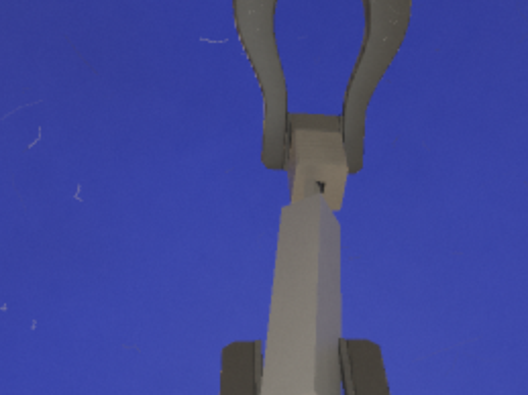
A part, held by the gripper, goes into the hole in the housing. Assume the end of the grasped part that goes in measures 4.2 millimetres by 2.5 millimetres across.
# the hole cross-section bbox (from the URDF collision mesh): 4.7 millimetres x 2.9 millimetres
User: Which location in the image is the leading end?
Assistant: (312, 184)
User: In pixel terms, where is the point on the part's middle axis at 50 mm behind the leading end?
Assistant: (305, 334)
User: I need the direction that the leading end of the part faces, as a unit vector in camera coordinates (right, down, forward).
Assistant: [0.09, -0.39, 0.91]
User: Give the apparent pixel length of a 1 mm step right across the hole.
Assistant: 3.8
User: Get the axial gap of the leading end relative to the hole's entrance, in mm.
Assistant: 1 mm
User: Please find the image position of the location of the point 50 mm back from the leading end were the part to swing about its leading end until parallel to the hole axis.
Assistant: (335, 351)
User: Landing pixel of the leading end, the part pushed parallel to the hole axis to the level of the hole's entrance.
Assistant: (312, 180)
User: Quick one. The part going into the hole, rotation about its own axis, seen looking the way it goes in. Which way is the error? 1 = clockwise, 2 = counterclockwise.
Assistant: 2
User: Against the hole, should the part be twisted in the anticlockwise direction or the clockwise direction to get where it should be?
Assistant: clockwise
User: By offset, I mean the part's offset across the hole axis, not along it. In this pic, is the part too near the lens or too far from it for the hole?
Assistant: Too near
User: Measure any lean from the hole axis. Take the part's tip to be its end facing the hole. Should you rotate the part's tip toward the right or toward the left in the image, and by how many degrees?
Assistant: Toward the left, 6°
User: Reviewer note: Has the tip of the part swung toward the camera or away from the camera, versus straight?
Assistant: The tip has swung 6° away from the camera.
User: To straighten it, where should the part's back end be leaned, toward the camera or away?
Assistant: It should be leaned away from the camera.
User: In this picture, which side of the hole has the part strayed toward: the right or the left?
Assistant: It has strayed toward the left.
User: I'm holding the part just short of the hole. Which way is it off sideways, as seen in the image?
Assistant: Left.
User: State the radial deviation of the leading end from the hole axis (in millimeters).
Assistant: 3 mm
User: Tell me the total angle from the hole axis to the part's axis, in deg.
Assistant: 9 deg
